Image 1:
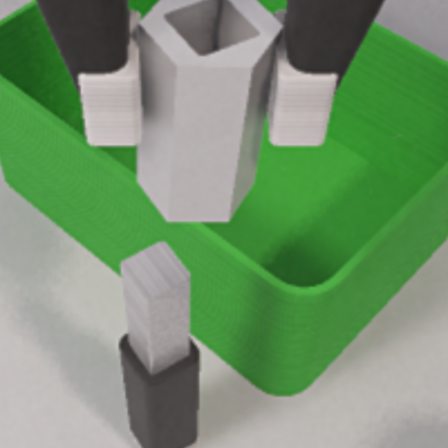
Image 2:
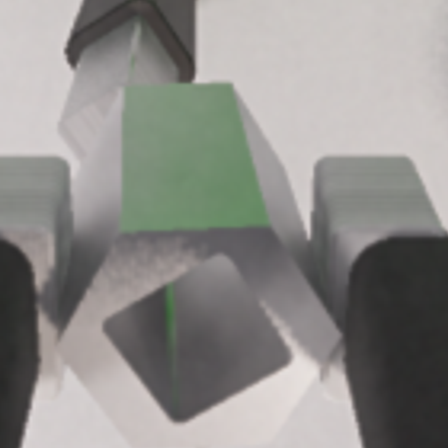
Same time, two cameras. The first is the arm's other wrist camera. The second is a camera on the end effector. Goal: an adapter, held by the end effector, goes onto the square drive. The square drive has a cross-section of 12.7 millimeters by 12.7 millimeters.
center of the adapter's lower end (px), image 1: (195,182)
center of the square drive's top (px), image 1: (154,269)
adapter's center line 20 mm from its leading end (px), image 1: (202,117)
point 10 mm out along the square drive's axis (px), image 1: (153,245)
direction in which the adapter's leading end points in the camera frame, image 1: [-0.05, 0.59, 0.80]
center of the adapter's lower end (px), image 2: (180,170)
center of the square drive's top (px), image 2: (115,140)
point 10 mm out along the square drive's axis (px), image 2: (111,165)
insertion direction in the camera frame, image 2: [0.01, -0.43, 0.90]
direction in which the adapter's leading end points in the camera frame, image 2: [-0.05, -0.42, 0.91]
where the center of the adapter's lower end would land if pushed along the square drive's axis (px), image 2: (182,103)
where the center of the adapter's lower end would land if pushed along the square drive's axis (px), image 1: (194,250)
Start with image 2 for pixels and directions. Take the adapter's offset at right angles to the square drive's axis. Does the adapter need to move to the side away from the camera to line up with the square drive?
Yes
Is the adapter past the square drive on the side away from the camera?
No
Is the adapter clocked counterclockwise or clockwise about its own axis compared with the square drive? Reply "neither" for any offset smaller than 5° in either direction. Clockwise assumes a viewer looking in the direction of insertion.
neither
